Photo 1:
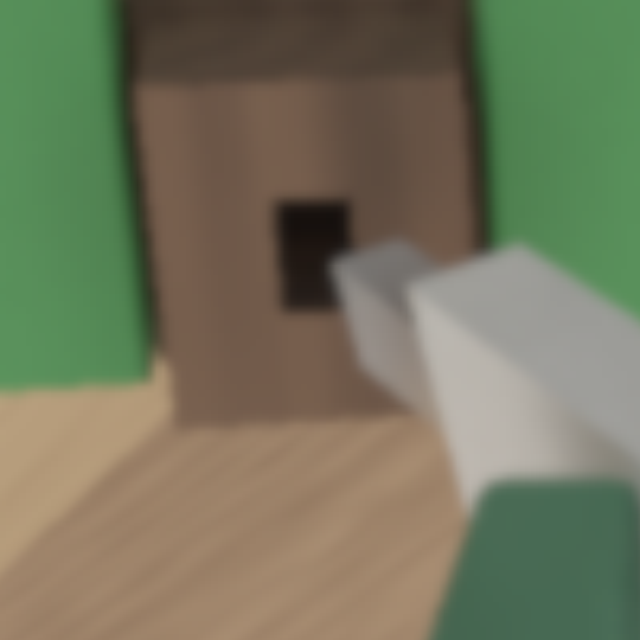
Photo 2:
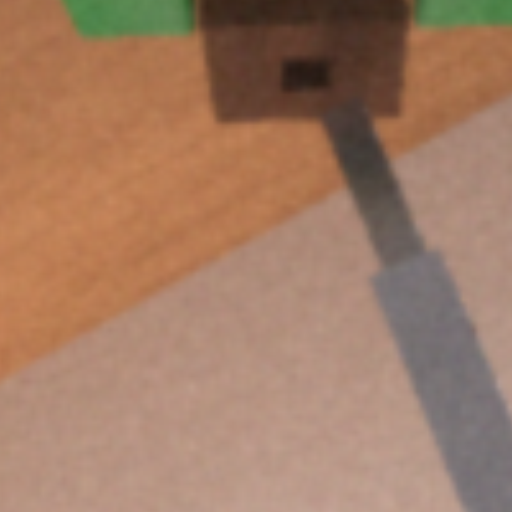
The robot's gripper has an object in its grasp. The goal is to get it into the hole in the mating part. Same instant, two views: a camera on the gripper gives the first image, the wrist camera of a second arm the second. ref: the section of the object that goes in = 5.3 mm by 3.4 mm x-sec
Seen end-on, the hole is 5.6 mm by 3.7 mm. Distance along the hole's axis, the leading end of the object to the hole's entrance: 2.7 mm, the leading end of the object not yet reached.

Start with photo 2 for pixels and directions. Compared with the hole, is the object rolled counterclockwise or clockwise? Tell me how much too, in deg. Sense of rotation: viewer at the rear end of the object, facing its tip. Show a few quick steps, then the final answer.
Across its tip, its midline runs from (324, 124) to (365, 106)
Matched to the hole, that would run from (323, 123) to (366, 108)
So it's rolled about 11° counterclockwise
Final answer: counterclockwise, 11°
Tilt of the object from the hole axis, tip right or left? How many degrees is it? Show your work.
Tip at (345, 115)
20 mm back along its center line: (447, 359)
If it were straight, that would be at (355, 376)
The difference has a component of 92.1 px right
At about 14.21 px/mm, that's 92.1 / 14.21 = 6.5 mm
Its rear end leans asin(6.5 / 20) = 19° that way, so its tip points left
Final answer: left, 19°
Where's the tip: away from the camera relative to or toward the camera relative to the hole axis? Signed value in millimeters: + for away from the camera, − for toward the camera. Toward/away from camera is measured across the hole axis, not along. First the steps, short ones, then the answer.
Photo 2: tip at (345, 115), hole at (306, 75)
Photo 1: tip at (379, 300), hole at (315, 256)
Let g be the gap along the axis, d the offset away from photo 2's camera, and s the offset to the right in photo 2
s ≈ 2.8 mm
In photo 2 it looks 3.1 mm out along the axis: 0.9 g + 0.43 d - 0.01 s = 3.1
In photo 1 it looks 2.1 mm out along the axis: 0.28 g + 0.96 d - 0.05 s = 2.1
Solving: g = 2.7 mm, d = 1.5 mm
Final answer: +1.5
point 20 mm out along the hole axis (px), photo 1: (320, 394)
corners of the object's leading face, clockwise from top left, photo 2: (317, 113), (360, 95), (371, 117), (330, 135)
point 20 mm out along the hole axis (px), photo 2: (314, 333)
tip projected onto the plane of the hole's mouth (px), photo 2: (343, 82)
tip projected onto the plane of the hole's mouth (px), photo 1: (377, 284)
